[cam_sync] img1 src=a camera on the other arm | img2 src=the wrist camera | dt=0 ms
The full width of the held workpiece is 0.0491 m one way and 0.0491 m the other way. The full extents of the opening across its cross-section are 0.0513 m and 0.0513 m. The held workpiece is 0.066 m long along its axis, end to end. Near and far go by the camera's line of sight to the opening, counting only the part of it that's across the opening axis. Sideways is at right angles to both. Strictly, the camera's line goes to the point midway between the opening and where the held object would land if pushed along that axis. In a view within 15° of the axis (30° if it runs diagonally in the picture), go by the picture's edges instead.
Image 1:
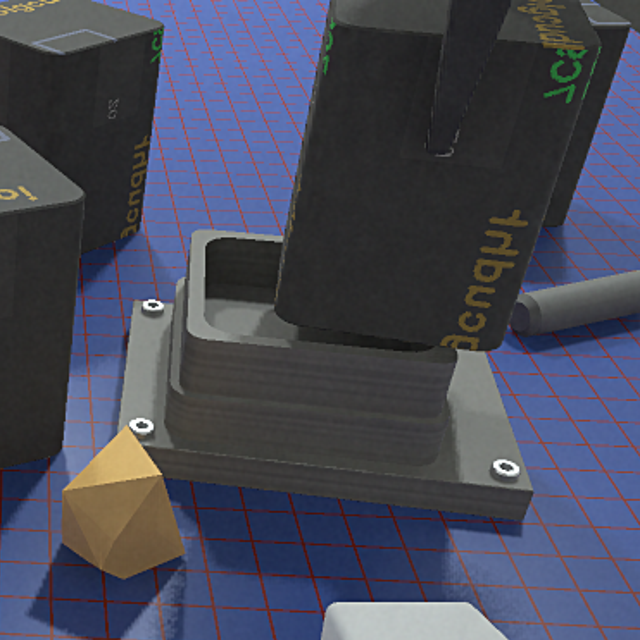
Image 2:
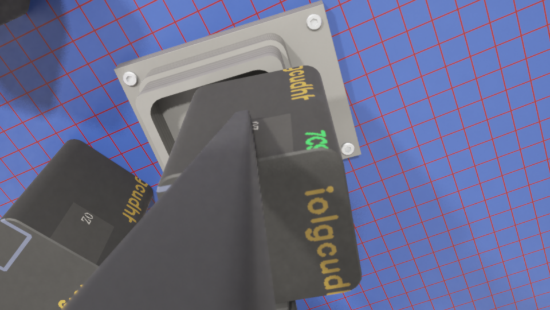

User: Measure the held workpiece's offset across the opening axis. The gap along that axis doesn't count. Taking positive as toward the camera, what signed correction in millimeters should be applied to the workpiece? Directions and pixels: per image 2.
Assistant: -6.6 mm
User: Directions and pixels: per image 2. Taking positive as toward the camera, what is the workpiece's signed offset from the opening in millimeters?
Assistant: +6.6 mm
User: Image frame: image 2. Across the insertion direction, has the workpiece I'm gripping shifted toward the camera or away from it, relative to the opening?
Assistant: It has shifted toward the camera.
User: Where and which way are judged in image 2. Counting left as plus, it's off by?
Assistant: -14.5 mm
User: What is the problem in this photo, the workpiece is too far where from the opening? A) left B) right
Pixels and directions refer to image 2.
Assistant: B
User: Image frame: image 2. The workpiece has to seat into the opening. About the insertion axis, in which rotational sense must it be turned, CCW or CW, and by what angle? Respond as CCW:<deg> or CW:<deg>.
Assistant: CCW:5
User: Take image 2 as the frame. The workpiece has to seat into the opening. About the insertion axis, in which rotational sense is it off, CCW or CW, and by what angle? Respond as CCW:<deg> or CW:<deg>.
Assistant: CW:5
